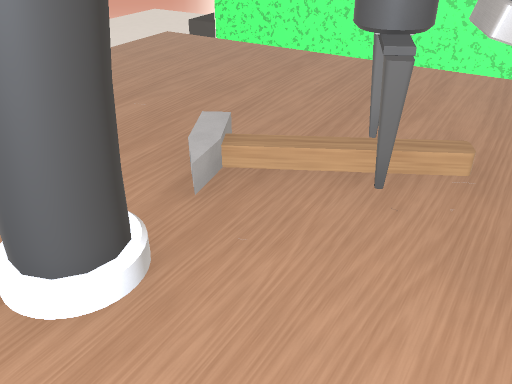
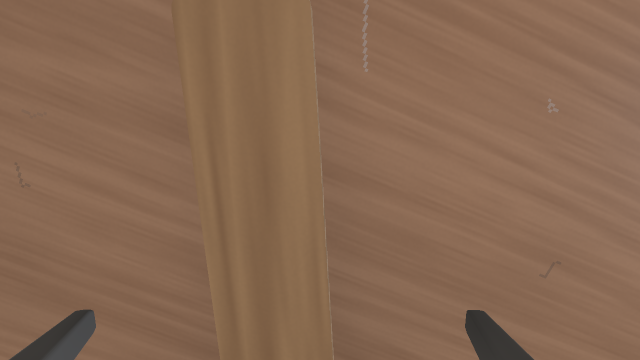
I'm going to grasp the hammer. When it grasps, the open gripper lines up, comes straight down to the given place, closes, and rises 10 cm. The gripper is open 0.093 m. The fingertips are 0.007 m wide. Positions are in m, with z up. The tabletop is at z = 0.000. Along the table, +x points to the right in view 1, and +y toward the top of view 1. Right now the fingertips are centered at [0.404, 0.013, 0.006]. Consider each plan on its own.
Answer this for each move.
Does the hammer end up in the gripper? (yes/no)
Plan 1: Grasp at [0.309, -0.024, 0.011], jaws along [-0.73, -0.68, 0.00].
no
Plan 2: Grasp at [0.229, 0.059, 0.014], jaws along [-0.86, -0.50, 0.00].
no
